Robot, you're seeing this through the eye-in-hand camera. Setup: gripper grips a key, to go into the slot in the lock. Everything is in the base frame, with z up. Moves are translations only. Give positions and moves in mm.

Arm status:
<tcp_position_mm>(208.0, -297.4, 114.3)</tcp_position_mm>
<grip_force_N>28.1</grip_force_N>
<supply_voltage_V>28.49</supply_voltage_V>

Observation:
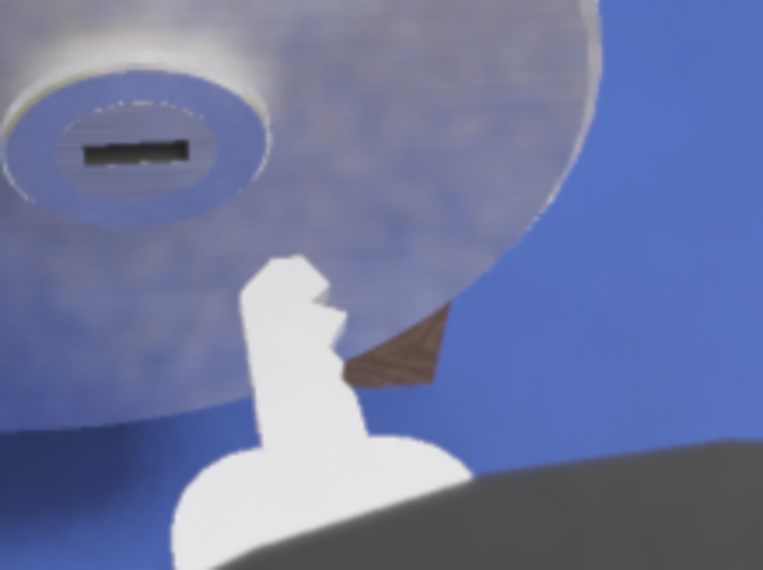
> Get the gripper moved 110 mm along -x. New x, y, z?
(98.0, -297.4, 114.3)
